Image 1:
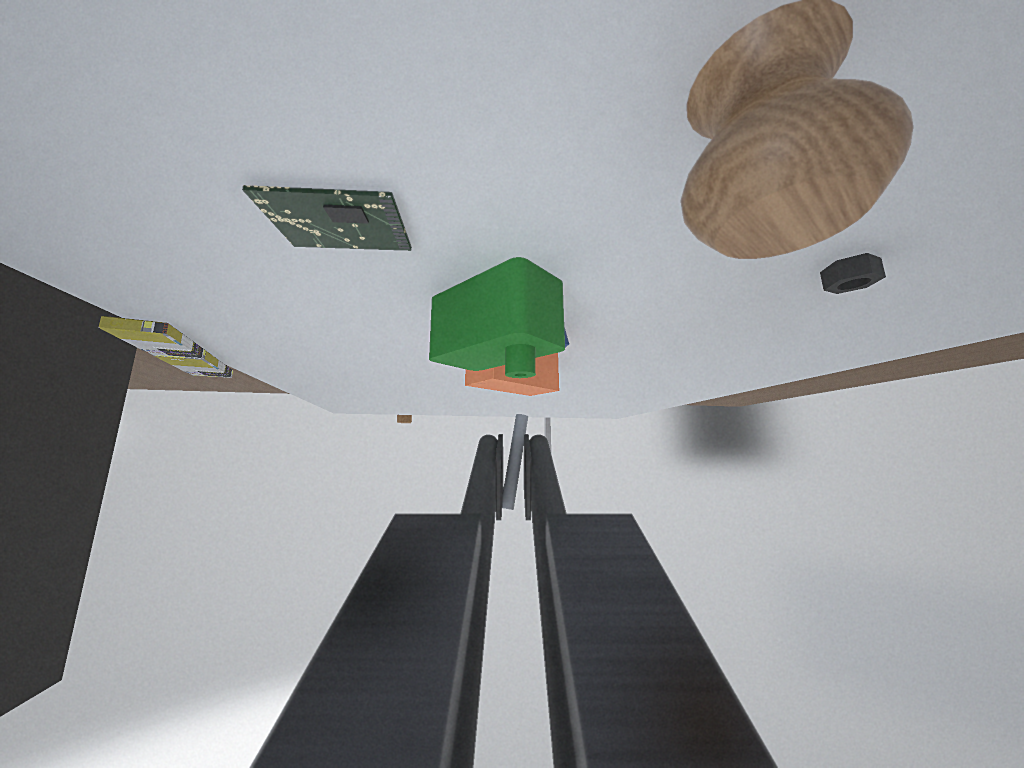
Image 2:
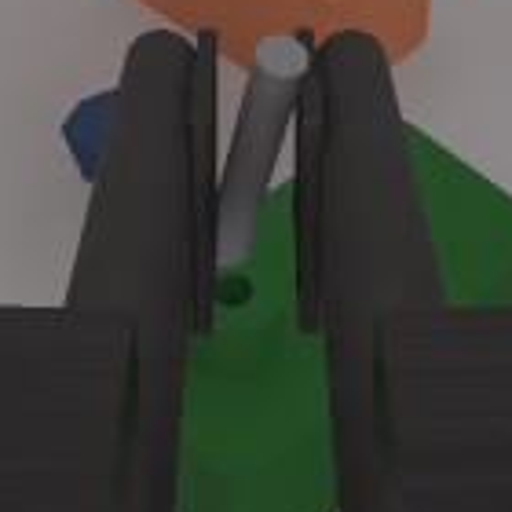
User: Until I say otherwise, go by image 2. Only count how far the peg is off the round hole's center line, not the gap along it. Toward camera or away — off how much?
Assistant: 7.1 mm toward the camera.
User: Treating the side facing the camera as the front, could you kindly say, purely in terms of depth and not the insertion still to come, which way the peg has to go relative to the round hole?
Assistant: Toward the back
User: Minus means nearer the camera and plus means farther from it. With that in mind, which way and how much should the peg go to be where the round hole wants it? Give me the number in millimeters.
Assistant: +7.1 mm
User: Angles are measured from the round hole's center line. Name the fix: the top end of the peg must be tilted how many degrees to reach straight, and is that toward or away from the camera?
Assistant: 7 degrees away from the camera
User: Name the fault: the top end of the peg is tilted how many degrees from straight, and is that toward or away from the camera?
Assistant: 7 degrees toward the camera
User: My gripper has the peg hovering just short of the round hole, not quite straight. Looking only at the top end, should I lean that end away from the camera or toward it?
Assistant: Away from the camera.
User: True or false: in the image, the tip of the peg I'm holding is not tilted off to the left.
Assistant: False
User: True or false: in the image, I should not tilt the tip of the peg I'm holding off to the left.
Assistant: True
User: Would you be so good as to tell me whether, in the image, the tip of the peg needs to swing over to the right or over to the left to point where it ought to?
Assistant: It needs to swing 10° over to the right.
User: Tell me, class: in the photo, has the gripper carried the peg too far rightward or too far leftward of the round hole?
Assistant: It has carried it too far leftward.
